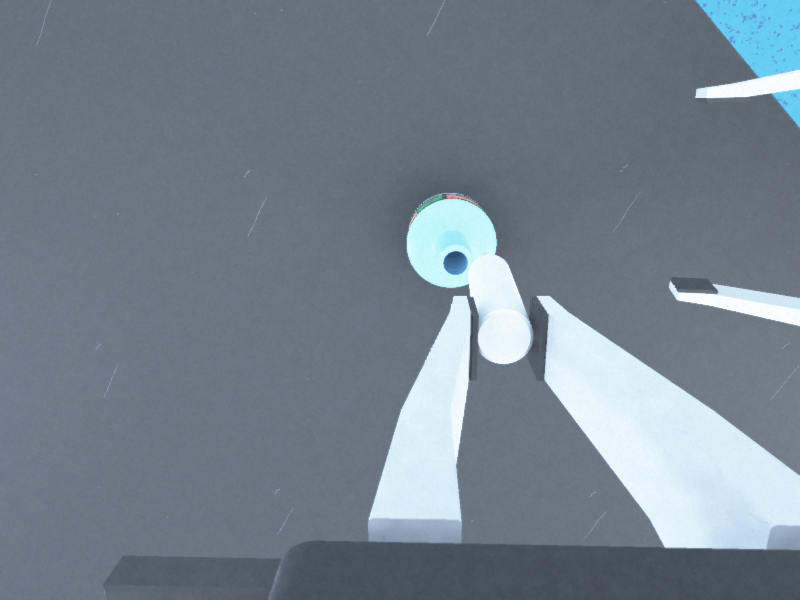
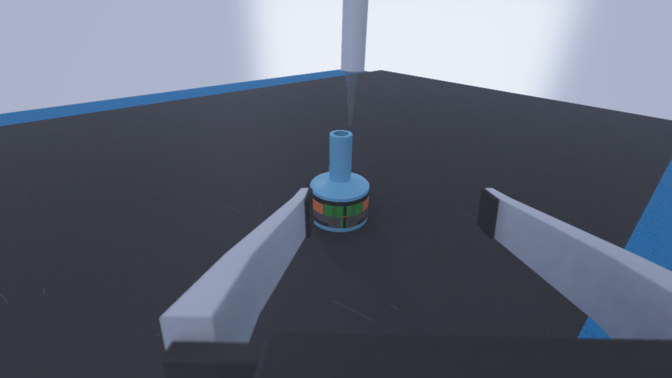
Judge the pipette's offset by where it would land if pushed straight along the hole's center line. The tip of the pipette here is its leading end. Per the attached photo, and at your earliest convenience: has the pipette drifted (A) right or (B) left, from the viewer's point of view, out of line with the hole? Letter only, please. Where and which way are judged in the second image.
A

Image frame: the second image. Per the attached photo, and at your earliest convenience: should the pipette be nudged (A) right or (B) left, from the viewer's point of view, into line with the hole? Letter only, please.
B

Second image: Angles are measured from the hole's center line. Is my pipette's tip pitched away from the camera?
No.

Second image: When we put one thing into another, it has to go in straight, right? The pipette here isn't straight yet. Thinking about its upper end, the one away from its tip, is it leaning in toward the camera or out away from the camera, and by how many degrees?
Out away from the camera, 3 degrees.

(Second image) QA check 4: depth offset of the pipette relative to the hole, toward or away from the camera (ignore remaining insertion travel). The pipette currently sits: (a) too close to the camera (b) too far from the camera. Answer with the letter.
a
